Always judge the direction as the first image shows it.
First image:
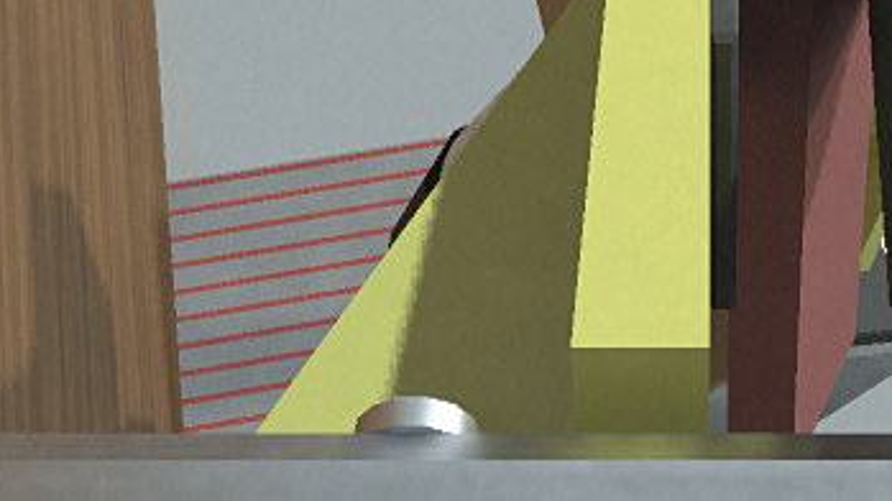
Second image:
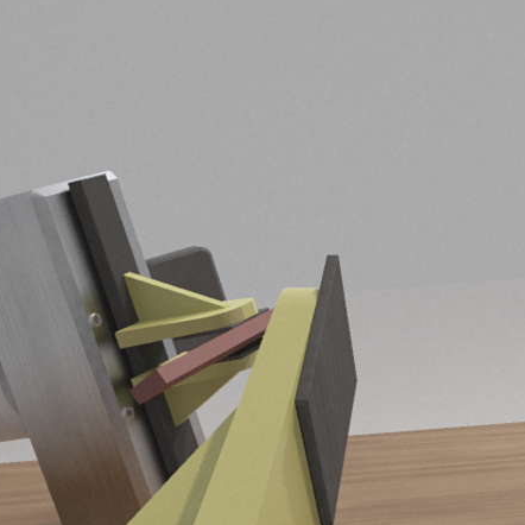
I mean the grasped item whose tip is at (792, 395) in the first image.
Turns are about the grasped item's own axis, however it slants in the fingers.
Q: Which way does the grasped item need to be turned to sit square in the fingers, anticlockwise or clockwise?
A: Anticlockwise

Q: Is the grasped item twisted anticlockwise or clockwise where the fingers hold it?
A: Clockwise

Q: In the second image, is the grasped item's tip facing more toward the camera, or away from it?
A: Toward
